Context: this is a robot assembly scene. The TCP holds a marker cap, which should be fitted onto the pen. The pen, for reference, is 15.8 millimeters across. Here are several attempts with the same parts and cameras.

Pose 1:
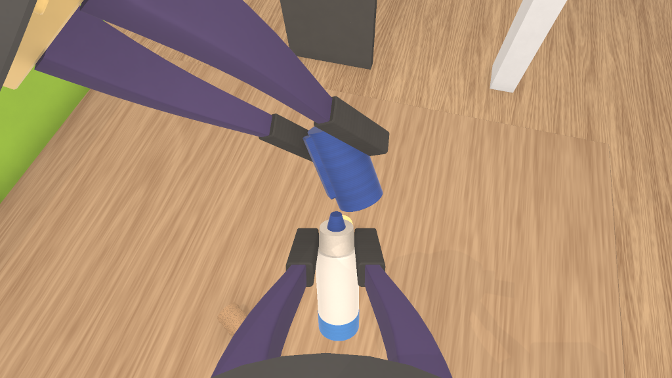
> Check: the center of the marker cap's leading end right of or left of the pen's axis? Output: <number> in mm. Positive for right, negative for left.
10.4
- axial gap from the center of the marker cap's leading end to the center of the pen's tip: 3.4 mm

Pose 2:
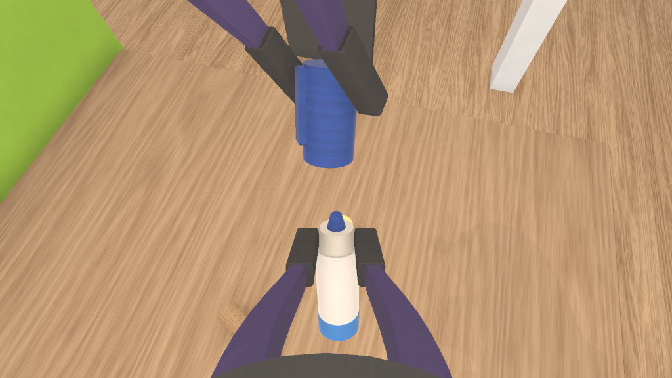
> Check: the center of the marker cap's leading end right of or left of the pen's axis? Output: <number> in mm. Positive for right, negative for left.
-2.4
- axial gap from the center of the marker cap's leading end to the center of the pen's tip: 23.8 mm

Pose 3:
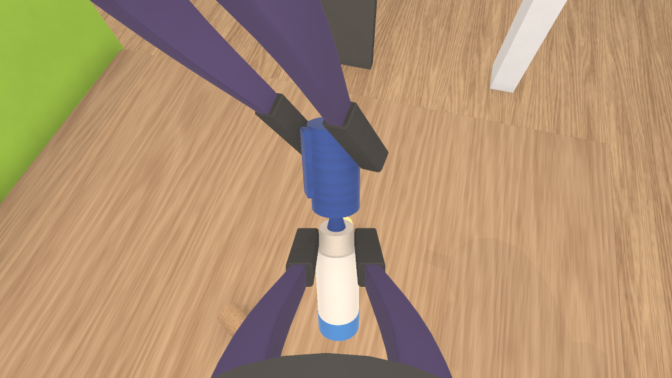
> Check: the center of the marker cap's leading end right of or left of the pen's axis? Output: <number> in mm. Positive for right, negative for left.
0.0
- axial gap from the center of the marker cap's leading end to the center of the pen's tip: 3.5 mm

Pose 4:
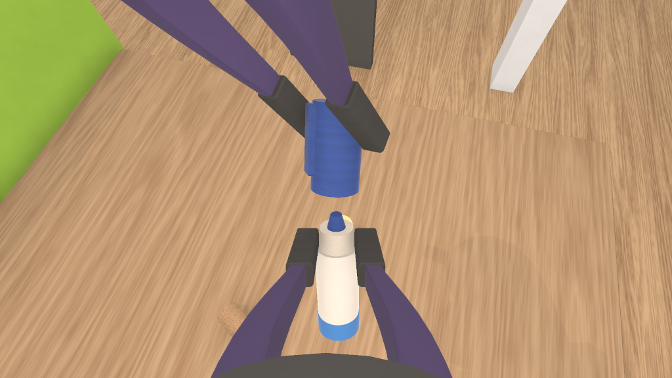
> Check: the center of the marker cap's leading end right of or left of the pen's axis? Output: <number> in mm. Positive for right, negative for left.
-0.3
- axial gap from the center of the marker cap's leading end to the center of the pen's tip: 10.2 mm

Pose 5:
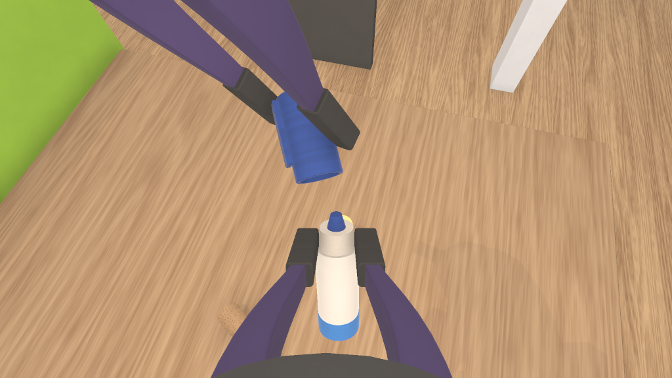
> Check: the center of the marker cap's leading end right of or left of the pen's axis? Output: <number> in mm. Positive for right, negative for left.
-6.1
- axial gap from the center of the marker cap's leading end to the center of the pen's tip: 14.7 mm

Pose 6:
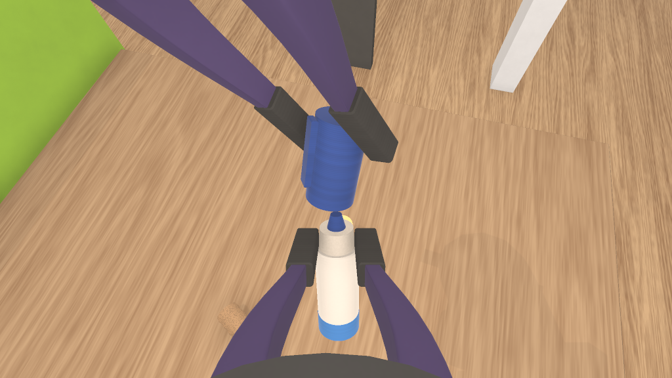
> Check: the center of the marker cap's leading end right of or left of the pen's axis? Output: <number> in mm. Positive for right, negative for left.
-2.4
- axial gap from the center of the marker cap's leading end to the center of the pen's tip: 7.2 mm

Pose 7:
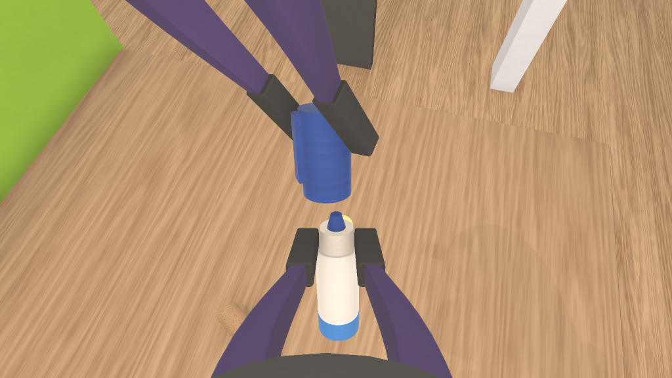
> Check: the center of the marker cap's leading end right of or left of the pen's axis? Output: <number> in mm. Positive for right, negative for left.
-3.2
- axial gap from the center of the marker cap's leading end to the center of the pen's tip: 8.5 mm

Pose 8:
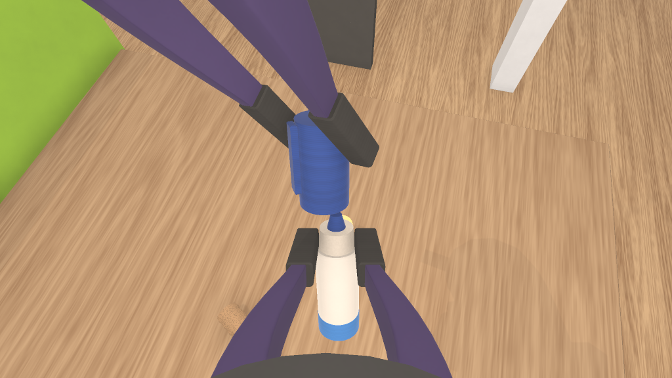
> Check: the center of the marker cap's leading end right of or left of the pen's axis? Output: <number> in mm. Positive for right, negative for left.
-4.5
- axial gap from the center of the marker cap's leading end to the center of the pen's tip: 6.7 mm
